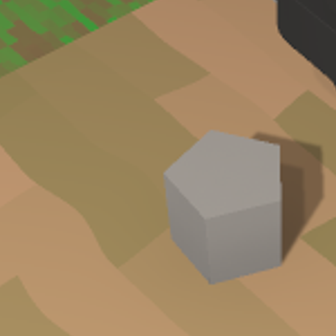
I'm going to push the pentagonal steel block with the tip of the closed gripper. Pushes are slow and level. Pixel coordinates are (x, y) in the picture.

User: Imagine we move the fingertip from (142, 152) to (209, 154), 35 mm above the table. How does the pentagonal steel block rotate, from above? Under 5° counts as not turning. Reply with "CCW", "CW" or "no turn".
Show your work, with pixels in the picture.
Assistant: In the picture, it goes mostly right.
The center of mass is at (230, 206). Projected to the push's height, it's at (228, 182).
The push's line passes above the center of mass.
Pushing right, above the center of mass, turns it clockwise.
Answer: CW
